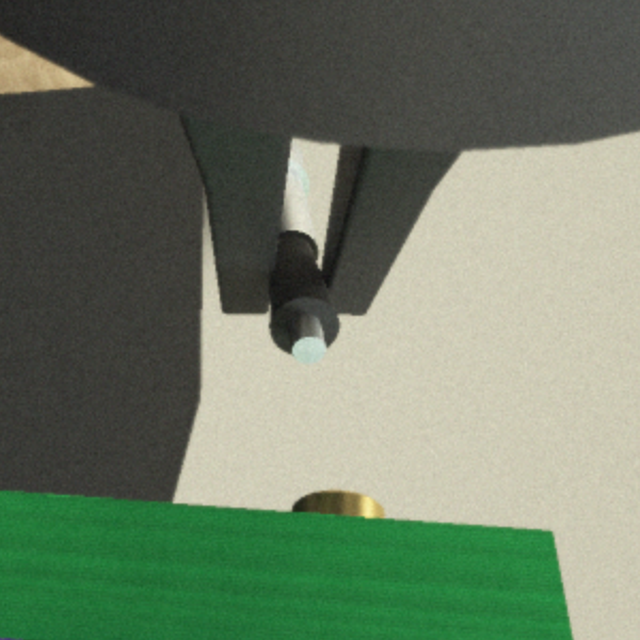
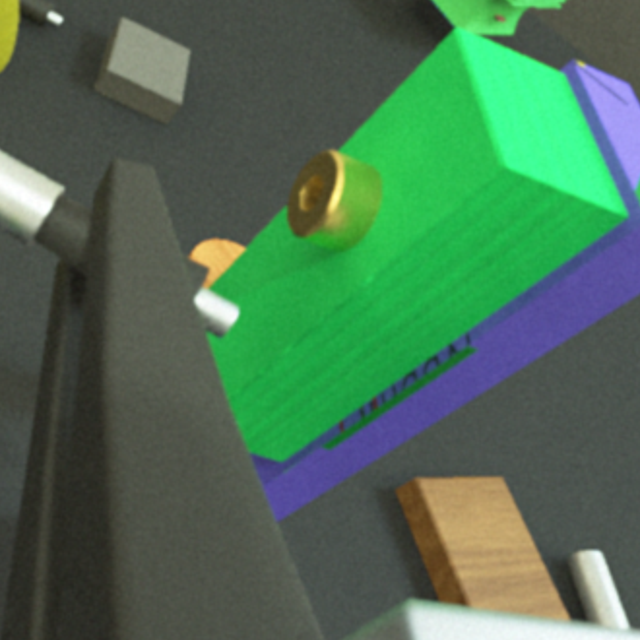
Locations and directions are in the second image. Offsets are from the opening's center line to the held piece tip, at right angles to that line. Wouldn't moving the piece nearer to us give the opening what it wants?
No
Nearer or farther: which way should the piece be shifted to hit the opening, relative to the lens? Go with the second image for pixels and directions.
Farther
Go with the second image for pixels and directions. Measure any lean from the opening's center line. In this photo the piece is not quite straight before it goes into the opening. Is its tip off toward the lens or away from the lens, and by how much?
Toward the lens, 19°
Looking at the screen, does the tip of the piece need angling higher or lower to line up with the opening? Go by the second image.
Higher
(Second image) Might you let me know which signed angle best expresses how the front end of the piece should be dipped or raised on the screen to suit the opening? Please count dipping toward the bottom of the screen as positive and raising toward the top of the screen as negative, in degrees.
-10°
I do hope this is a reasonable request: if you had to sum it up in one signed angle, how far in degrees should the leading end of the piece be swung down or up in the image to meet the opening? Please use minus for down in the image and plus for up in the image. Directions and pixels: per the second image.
+10°
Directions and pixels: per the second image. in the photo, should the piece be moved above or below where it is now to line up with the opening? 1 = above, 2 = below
1
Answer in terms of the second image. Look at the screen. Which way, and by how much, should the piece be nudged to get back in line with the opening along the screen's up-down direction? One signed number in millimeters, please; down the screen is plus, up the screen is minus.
-16.3 mm
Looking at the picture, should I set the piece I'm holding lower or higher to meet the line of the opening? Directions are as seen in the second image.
higher
